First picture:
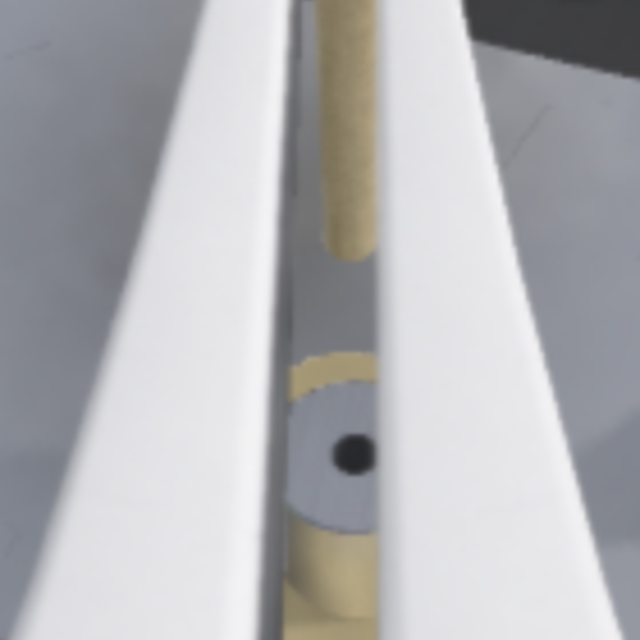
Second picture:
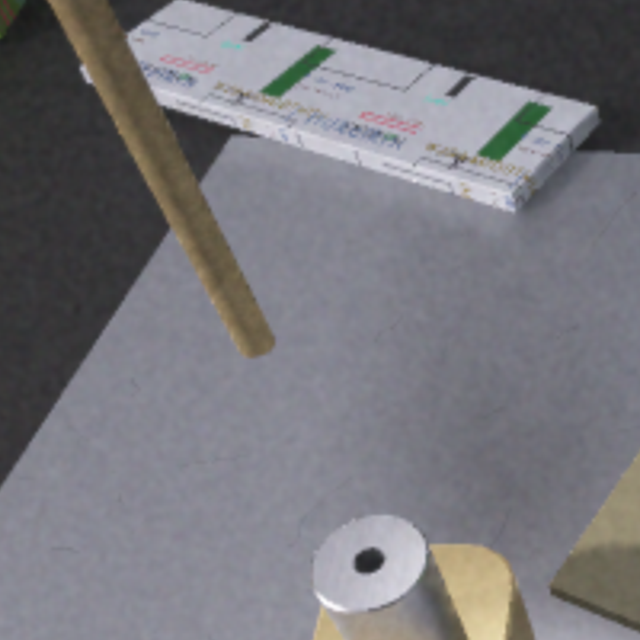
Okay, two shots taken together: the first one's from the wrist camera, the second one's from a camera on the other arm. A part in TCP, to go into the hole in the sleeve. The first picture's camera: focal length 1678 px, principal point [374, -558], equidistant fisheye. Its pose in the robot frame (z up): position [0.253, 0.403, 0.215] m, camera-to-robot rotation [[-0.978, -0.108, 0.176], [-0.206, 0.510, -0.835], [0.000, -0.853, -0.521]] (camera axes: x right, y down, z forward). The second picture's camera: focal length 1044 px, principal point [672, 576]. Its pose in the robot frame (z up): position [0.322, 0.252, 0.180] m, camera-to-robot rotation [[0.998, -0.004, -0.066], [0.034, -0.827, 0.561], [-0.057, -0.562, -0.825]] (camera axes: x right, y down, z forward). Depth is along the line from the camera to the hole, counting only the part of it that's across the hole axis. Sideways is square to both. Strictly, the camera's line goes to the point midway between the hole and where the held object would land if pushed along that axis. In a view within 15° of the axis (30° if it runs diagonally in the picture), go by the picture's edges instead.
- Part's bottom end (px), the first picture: [349, 239]
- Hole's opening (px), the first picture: [354, 454]
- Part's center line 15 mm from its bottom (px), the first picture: [347, 130]
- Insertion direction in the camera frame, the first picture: [0.00, 0.85, 0.52]
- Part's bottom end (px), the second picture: [257, 344]
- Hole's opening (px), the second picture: [369, 561]
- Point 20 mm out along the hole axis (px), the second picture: [322, 470]
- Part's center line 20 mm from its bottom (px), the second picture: [174, 186]
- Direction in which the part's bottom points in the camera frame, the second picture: [0.06, 0.56, 0.83]
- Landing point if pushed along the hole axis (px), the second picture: [369, 561]
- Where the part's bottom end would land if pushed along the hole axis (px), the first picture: [354, 453]

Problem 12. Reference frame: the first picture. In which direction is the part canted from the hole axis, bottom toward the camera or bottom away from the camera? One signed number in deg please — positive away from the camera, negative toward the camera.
0

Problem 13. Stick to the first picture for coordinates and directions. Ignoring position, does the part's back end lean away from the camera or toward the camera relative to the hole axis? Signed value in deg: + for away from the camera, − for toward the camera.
0

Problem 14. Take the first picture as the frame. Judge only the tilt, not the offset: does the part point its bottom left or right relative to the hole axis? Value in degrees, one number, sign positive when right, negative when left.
0
